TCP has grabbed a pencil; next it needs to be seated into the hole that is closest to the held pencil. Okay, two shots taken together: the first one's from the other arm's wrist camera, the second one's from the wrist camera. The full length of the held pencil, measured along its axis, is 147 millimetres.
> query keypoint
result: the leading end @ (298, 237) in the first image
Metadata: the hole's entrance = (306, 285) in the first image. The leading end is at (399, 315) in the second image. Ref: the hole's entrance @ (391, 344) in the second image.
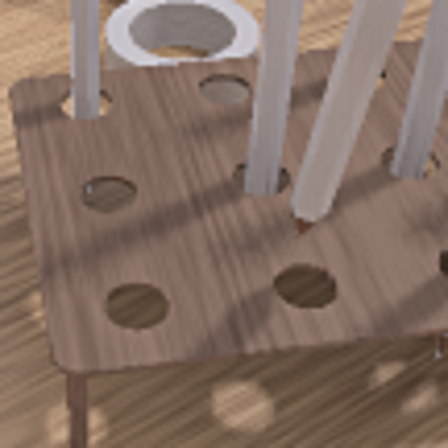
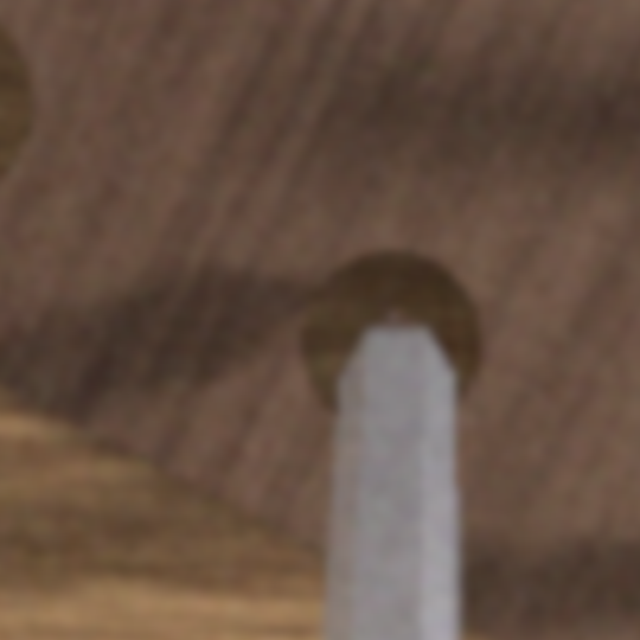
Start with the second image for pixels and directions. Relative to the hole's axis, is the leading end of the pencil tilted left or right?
right

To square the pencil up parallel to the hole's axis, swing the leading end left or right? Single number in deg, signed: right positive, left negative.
-5

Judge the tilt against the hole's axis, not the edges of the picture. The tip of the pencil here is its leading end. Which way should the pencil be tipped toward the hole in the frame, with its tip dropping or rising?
dropping

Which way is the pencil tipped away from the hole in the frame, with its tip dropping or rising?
rising

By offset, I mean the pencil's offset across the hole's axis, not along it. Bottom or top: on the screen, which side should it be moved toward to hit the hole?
bottom

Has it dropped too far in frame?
No
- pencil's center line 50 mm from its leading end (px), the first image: (352, 82)
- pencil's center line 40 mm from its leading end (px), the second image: (392, 550)
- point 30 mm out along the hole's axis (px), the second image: (417, 433)
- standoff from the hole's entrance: 11.9 mm
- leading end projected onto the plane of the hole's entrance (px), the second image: (390, 285)
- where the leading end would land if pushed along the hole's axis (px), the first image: (291, 274)

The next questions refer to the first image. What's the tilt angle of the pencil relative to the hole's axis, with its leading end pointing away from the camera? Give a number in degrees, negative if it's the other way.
10

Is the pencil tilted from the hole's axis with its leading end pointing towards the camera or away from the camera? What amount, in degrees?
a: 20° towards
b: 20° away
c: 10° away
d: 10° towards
c
